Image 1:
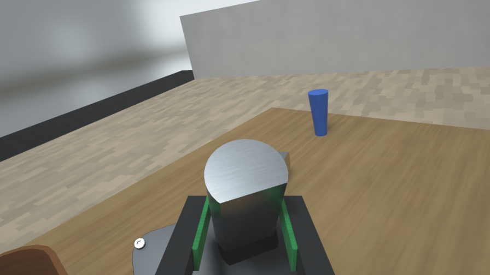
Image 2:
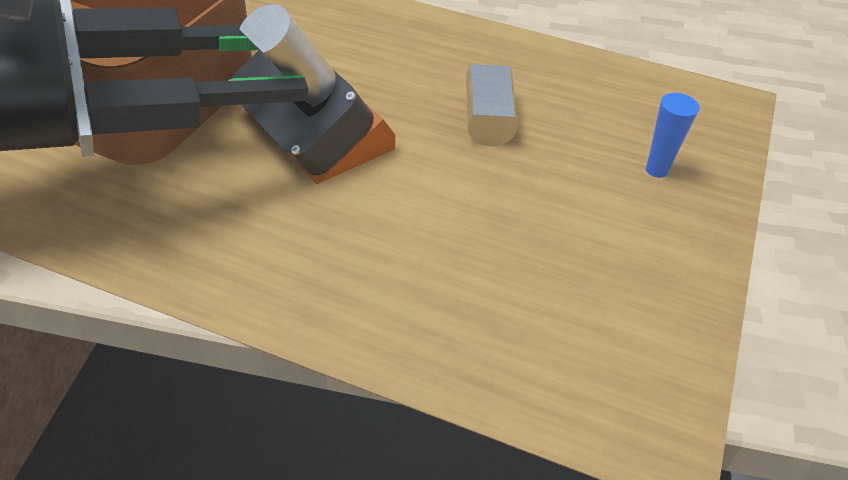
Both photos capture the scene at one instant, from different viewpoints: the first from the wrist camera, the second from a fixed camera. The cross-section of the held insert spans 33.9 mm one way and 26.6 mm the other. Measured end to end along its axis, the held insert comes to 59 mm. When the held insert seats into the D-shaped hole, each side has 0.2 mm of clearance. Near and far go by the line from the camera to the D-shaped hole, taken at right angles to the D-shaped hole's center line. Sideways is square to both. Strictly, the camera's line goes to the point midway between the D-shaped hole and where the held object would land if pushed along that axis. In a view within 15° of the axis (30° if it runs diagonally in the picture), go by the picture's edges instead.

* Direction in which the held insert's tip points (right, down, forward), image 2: [0.35, 0.38, 0.86]
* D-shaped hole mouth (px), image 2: (307, 95)
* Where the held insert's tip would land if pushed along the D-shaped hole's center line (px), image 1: (244, 229)
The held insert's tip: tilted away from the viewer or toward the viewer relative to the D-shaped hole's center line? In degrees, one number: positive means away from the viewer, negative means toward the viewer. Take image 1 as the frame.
0
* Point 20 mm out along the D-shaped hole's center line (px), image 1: (248, 226)
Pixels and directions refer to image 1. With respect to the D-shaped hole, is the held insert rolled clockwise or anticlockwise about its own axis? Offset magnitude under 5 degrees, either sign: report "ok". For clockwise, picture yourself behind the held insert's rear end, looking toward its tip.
ok
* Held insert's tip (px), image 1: (244, 226)
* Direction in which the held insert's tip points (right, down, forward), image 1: [-0.02, 0.62, 0.79]
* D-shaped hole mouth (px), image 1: (247, 239)
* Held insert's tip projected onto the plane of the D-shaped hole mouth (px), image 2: (314, 88)
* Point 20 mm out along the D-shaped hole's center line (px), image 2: (292, 77)
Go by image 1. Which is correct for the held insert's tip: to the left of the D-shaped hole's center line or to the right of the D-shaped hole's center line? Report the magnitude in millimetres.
2.1 mm left
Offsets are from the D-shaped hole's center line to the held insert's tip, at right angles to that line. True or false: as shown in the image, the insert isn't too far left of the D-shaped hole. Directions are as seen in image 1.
False
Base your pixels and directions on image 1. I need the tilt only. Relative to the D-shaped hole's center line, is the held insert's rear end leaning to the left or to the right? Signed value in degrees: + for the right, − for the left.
1
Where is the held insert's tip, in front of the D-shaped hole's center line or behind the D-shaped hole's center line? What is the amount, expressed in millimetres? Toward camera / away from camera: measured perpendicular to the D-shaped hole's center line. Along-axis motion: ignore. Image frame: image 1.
5.7 mm behind
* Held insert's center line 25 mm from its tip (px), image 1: (244, 207)
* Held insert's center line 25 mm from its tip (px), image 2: (292, 62)
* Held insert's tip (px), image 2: (311, 85)
